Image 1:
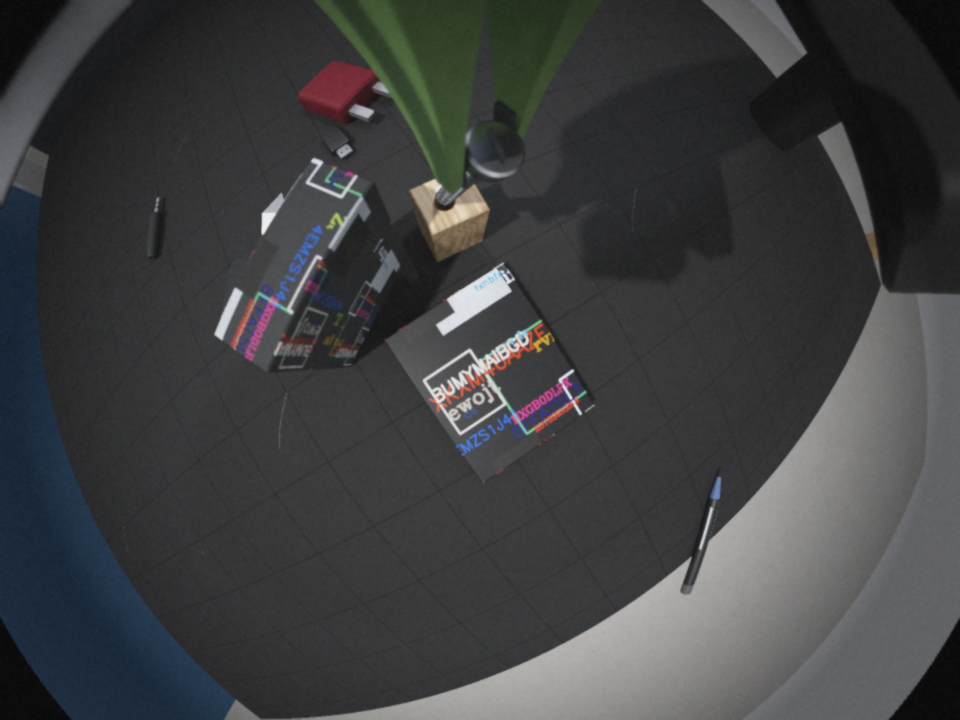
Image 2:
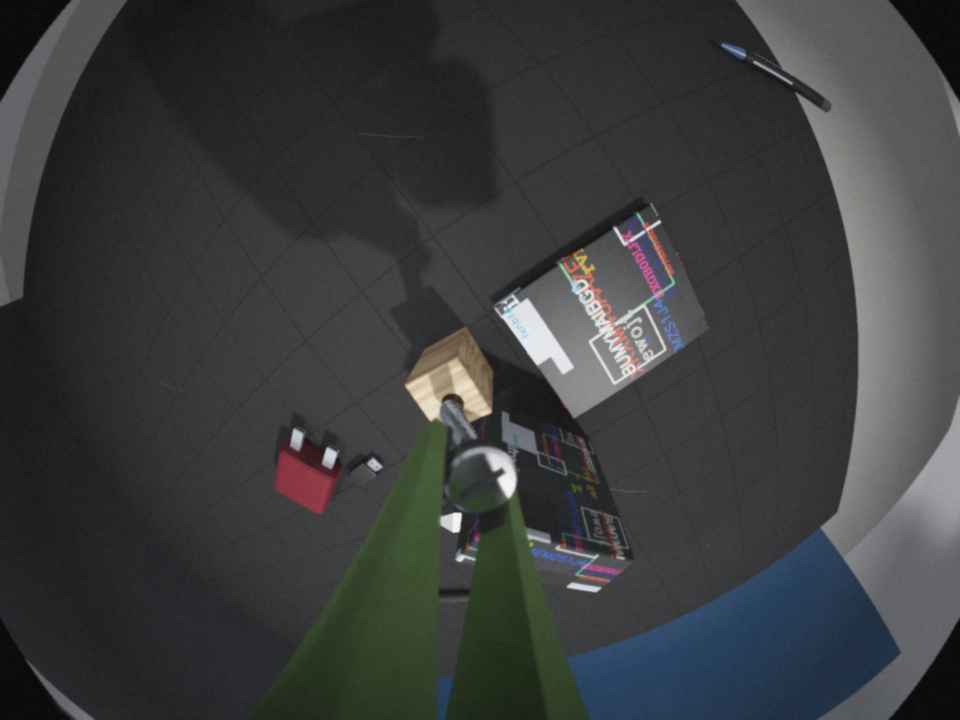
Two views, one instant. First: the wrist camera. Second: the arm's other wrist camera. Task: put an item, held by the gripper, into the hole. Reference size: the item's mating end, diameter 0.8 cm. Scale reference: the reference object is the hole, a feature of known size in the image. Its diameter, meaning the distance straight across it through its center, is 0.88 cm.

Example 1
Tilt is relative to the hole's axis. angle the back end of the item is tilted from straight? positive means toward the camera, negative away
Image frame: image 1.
+16°

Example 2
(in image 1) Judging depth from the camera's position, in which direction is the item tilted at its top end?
Toward the camera's position

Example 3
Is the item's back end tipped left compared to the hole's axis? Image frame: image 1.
no

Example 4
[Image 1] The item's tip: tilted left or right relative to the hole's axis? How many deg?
left, 13°
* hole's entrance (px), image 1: (444,201)
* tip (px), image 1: (444,195)
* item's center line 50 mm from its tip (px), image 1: (488,154)
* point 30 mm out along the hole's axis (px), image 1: (442,161)
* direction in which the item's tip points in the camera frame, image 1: [-0.31, -0.25, 0.92]
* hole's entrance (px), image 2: (452,403)
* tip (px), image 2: (450,410)
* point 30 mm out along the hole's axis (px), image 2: (440,453)
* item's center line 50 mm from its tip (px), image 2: (476,470)
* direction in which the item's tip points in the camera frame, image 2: [-0.20, -0.12, 0.97]
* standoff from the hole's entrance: 5.3 mm
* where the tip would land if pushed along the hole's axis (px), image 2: (451,403)
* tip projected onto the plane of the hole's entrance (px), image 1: (445,201)
